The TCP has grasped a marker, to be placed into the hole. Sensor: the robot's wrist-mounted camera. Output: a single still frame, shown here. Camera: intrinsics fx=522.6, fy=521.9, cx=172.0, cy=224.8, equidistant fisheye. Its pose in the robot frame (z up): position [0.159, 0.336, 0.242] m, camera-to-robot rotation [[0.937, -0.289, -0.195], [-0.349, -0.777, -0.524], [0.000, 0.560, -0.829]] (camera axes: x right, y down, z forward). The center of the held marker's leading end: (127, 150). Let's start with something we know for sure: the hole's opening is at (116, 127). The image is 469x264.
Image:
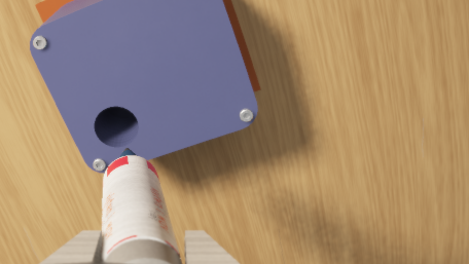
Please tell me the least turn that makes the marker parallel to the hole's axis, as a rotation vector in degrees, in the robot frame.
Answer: [7, -10, 0]
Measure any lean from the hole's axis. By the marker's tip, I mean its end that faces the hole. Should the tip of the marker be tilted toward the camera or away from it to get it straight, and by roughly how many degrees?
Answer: Toward the camera, 11°
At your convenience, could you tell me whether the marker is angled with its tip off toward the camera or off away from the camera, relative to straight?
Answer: Away
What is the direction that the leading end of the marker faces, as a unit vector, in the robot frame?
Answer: [-0.17, -0.12, -0.98]
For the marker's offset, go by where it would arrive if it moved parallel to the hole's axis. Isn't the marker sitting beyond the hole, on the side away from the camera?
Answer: No
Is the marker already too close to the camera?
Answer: Yes
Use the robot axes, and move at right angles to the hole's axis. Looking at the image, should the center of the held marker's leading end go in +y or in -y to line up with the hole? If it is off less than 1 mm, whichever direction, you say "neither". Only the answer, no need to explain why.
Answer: +y
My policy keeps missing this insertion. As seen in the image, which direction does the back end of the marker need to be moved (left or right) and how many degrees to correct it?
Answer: Left, 4 degrees
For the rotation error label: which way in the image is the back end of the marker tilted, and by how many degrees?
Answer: Right, 4°
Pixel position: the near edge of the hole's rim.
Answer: (120, 106)
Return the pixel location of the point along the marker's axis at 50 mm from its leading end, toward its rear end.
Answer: (133, 201)
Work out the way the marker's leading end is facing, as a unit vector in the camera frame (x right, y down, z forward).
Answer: [-0.11, -0.41, 0.91]
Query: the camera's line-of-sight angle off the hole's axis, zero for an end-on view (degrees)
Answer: 24 degrees
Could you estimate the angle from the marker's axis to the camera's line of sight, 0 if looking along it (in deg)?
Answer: 16 degrees
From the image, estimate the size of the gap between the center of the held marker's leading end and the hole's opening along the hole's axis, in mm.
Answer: 21.5 mm
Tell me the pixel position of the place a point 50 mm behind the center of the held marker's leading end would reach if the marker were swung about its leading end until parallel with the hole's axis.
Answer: (113, 229)
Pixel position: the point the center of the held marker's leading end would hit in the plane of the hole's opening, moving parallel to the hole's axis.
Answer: (131, 126)
